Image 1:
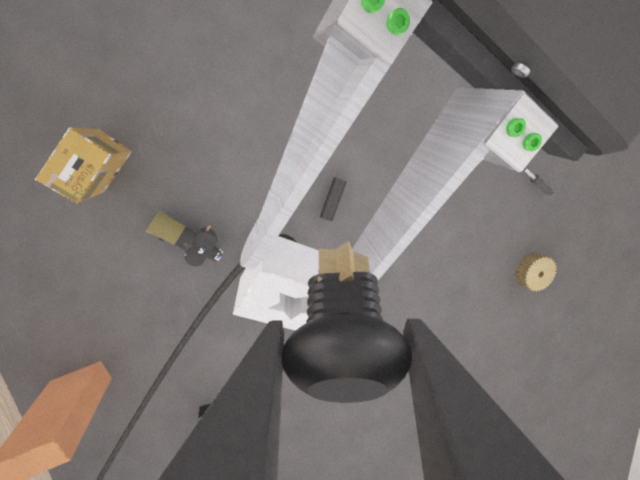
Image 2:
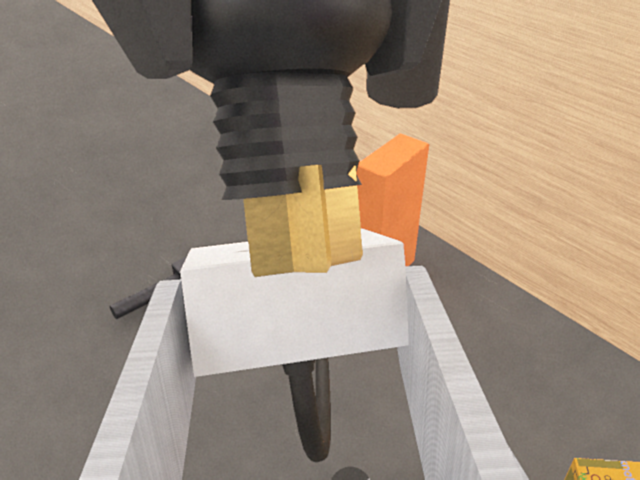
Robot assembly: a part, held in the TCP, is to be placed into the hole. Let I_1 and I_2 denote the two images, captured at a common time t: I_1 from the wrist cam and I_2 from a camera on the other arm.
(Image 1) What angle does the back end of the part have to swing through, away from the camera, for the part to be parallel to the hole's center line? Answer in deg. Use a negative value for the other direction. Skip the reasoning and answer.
0.5

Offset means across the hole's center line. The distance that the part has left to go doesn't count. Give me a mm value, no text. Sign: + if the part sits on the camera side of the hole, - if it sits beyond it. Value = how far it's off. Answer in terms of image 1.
28.6

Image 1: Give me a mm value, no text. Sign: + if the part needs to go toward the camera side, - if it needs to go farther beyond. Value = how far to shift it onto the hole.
-28.6

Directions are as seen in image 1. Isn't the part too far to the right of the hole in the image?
Yes

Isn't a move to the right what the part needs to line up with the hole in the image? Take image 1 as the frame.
No
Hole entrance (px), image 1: [293, 306]
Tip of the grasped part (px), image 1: [341, 257]
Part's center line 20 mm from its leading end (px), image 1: [344, 316]
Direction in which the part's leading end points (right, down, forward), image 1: [0.01, -0.72, 0.69]
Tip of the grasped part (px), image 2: [302, 266]
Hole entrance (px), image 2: [285, 246]
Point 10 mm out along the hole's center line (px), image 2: [279, 189]
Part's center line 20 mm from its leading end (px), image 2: [286, 107]
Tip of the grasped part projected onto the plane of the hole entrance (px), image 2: [303, 272]
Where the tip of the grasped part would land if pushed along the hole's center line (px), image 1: [341, 255]

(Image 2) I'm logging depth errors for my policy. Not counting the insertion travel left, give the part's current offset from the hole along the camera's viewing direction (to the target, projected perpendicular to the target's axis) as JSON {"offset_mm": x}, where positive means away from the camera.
{"offset_mm": -32.3}

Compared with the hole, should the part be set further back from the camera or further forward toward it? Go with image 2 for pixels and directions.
Further back
